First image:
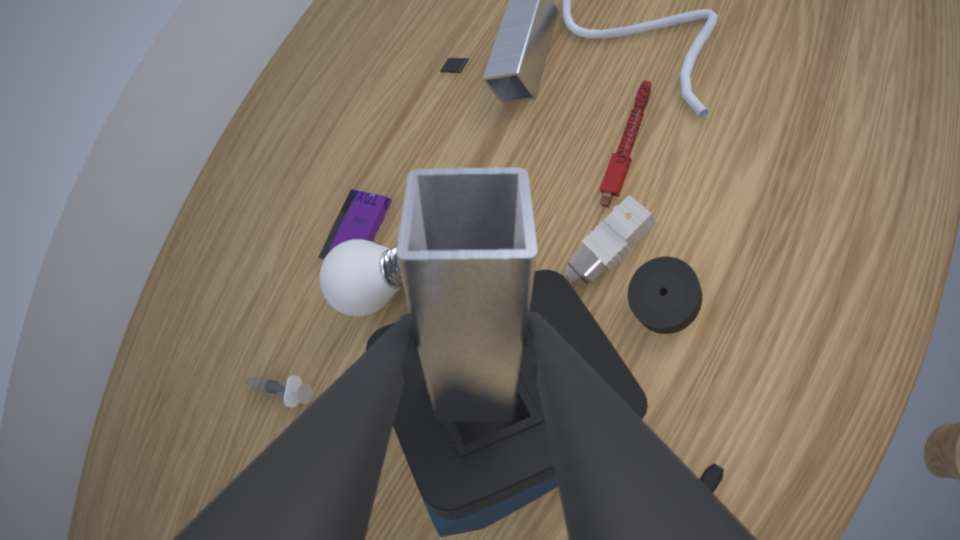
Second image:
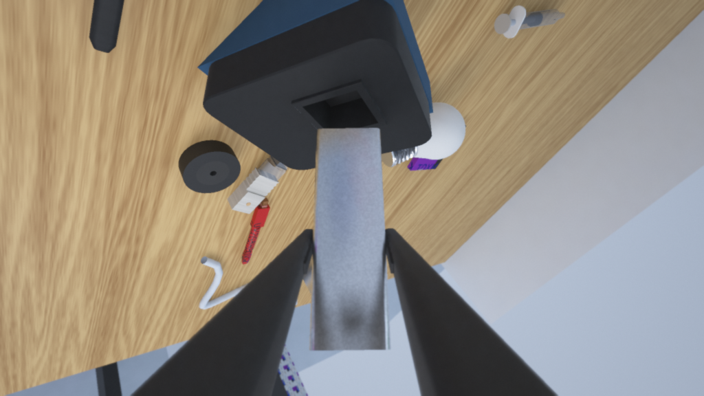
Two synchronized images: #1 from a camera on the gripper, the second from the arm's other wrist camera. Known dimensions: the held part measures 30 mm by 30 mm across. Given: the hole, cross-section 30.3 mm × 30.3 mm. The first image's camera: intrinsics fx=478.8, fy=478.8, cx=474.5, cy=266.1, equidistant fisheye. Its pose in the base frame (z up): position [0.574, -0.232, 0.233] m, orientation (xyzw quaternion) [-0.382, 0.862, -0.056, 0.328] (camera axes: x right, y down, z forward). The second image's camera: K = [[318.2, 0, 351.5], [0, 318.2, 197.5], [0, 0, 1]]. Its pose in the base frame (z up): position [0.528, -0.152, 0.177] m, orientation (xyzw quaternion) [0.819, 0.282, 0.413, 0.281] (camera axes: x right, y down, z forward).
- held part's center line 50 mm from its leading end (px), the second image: [349, 241]
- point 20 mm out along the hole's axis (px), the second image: [341, 148]
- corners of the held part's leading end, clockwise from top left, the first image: [437, 352], [511, 351], [514, 420], [434, 421]
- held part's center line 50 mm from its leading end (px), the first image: [471, 313]
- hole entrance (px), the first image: [483, 400]

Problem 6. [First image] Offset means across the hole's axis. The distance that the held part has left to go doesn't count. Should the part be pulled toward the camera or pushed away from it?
pushed

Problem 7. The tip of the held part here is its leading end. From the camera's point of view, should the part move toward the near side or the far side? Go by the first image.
Toward the far side.
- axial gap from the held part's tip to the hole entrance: 0.019 m
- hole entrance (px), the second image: [342, 115]
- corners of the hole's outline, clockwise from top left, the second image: [302, 106], [356, 90], [378, 123], [330, 135]

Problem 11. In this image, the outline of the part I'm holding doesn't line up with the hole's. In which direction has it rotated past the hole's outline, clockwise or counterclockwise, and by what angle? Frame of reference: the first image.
Clockwise, 23.8°.
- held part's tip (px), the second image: [348, 144]
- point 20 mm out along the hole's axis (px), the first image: [483, 379]

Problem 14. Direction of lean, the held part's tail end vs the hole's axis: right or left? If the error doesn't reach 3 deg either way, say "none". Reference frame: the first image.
none
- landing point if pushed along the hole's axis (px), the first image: [474, 404]
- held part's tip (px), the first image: [474, 385]
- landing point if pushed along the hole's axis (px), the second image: [348, 113]
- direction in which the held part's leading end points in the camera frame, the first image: [0.02, 0.64, 0.77]

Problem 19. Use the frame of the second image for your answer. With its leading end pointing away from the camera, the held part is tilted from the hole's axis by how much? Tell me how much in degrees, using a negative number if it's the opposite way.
0.1
